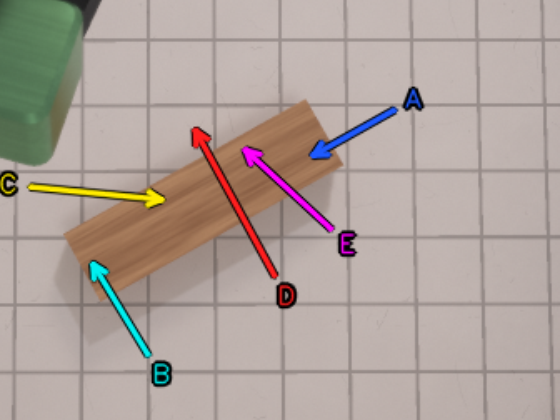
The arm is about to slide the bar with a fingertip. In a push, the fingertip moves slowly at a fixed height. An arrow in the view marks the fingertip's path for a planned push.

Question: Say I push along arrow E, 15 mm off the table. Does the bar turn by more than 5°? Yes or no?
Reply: Yes
